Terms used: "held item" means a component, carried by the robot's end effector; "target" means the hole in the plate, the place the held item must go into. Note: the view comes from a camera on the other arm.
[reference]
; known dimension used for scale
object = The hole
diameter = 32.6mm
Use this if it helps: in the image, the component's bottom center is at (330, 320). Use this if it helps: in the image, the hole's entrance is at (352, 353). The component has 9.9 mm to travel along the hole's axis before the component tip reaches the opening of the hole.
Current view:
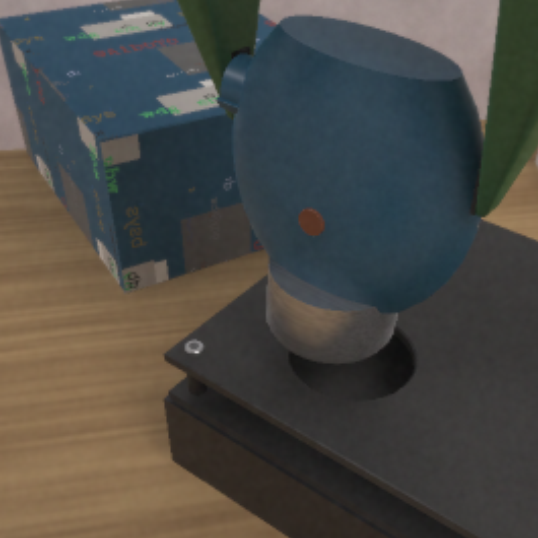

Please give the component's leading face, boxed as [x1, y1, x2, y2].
[269, 281, 390, 363]

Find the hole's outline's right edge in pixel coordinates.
(415, 359)

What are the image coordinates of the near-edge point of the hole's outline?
(347, 398)

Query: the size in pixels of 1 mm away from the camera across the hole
2.6

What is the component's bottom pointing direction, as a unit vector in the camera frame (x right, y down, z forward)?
[-0.07, 0.69, 0.72]

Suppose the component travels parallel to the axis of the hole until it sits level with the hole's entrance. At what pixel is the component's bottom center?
(327, 349)

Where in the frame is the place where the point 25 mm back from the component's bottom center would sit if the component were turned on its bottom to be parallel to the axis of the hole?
(337, 234)

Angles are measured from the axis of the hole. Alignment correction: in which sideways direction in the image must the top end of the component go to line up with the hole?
Left

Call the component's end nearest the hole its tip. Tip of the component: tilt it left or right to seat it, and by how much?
Right by 2°

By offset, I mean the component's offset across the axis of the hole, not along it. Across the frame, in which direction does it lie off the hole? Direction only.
left

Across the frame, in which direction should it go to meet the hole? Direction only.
right

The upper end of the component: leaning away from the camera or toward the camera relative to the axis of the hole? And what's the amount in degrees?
Toward, 1°

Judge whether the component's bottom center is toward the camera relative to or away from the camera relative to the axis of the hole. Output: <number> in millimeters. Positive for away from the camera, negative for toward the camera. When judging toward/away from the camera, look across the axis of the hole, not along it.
+0.4

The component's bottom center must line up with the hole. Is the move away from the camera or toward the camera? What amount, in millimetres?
Toward, 0.4 mm
